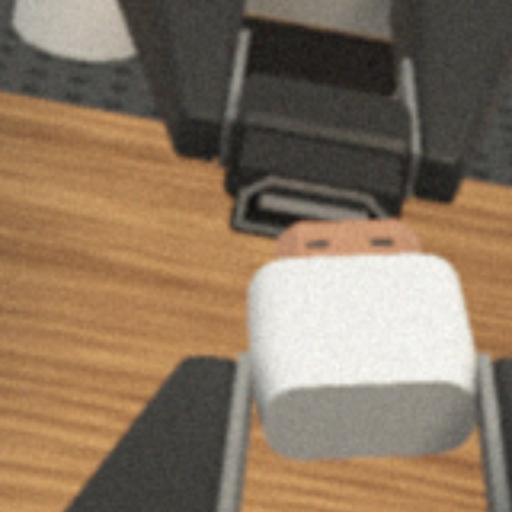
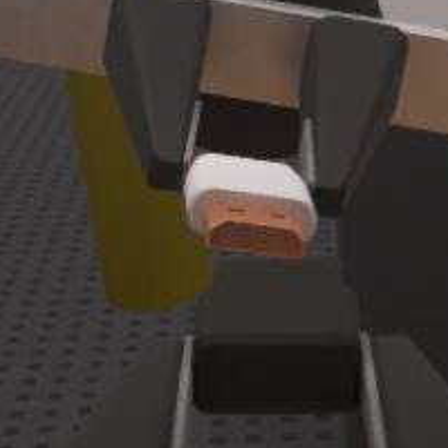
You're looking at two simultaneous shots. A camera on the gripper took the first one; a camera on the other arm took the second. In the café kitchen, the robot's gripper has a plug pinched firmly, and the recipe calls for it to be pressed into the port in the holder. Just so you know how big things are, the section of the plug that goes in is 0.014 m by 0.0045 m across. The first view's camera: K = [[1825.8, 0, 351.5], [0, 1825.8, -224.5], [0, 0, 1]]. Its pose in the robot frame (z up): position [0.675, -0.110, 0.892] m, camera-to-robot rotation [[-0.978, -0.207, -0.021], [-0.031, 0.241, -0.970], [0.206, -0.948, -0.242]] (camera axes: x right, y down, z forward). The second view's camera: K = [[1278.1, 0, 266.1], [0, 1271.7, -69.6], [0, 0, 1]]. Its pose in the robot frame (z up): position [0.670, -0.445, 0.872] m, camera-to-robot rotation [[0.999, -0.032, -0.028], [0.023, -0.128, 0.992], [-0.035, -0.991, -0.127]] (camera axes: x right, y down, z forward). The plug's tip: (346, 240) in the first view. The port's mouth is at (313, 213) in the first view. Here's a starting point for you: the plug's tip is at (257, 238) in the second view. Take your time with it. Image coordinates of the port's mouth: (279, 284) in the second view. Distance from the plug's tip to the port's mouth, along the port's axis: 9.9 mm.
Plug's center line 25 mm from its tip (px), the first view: (367, 397)
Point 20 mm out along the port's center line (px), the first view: (305, 306)
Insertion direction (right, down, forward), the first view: [0.02, -0.19, 0.98]
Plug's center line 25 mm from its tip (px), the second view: (244, 185)
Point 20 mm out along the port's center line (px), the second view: (280, 224)
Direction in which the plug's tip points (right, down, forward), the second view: [0.09, 0.10, -0.99]
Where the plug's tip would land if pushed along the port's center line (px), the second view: (255, 268)
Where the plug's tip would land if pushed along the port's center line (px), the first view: (348, 198)

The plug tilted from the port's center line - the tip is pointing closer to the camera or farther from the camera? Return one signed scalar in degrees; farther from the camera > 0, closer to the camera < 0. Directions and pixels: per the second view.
-5

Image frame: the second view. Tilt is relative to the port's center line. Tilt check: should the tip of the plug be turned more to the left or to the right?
left

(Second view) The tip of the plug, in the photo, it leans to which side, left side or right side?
right

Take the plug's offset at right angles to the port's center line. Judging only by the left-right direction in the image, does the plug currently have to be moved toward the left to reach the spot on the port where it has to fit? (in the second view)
No

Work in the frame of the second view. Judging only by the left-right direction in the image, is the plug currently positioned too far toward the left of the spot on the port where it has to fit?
Yes

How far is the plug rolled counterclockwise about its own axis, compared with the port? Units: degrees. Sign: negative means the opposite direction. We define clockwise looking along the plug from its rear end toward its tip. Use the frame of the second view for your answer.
11

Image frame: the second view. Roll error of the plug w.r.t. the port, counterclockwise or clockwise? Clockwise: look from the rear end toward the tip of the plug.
Counterclockwise

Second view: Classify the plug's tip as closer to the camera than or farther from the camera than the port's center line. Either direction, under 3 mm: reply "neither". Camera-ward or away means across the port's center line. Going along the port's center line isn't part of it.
neither

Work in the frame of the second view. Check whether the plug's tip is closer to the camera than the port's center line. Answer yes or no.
Yes

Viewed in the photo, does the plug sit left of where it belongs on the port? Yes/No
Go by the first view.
No

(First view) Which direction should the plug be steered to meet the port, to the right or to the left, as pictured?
It should be steered to the left.
